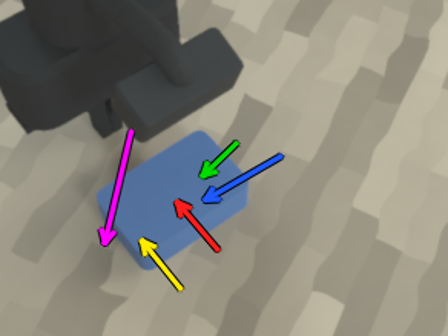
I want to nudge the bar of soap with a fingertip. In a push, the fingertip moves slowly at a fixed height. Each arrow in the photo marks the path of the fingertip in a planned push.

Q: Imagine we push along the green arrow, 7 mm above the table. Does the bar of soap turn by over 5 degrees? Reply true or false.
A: false
